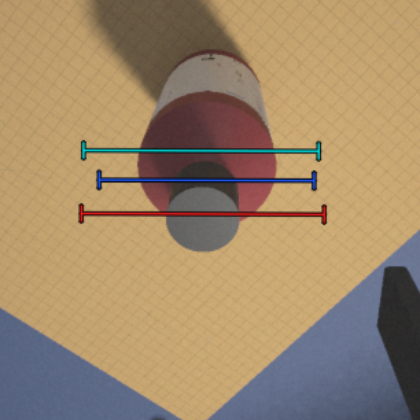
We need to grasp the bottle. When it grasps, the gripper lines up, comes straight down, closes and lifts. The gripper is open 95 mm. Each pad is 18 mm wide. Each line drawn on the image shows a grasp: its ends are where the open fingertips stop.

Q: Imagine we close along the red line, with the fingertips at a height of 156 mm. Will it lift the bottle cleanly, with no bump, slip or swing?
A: Yes
